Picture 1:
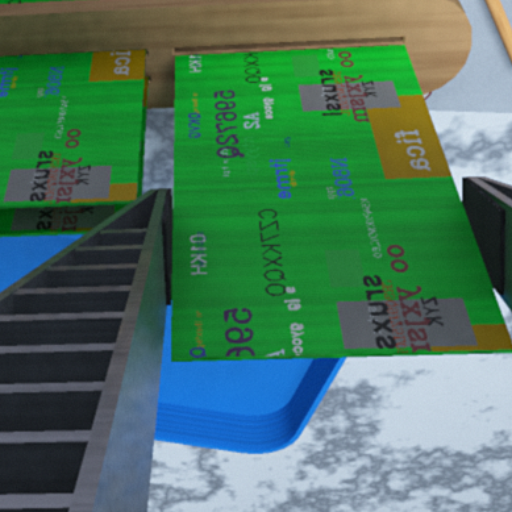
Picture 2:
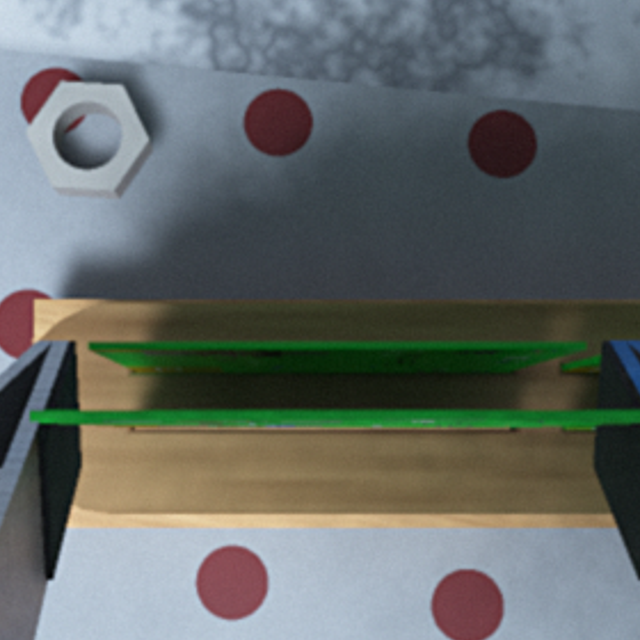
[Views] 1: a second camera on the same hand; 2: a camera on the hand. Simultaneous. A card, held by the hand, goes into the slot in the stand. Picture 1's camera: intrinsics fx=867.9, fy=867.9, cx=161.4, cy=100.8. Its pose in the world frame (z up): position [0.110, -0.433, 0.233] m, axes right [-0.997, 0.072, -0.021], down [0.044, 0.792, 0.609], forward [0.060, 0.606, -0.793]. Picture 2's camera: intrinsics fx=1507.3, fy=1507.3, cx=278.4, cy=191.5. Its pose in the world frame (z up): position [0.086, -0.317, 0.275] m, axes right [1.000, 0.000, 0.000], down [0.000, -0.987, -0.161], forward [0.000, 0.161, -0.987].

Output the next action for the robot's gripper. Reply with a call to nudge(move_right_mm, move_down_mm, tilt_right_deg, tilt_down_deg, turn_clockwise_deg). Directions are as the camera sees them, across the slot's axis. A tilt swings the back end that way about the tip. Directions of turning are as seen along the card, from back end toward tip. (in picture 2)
nudge(0.1, 0.0, 0, 0, 0)

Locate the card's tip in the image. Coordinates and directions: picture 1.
[289, 51]

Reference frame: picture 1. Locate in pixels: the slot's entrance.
[287, 45]

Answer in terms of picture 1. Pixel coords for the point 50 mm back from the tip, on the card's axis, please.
[314, 198]

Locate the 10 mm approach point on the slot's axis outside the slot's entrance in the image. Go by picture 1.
[291, 70]

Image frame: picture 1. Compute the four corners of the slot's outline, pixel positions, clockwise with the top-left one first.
[178, 49], [398, 38], [398, 42], [179, 53]

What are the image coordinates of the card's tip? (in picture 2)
[323, 424]

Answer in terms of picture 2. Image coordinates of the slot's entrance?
[323, 424]

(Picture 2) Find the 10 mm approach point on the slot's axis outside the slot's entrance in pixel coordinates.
[325, 424]

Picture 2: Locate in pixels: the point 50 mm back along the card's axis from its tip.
[336, 420]

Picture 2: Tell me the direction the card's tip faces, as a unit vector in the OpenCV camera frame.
[0.00, 0.16, 0.99]

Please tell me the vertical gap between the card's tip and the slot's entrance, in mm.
2 mm

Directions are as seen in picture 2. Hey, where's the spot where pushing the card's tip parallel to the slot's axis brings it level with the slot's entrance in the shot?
[322, 424]

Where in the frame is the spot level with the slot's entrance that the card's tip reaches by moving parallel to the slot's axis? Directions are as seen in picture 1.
[288, 45]
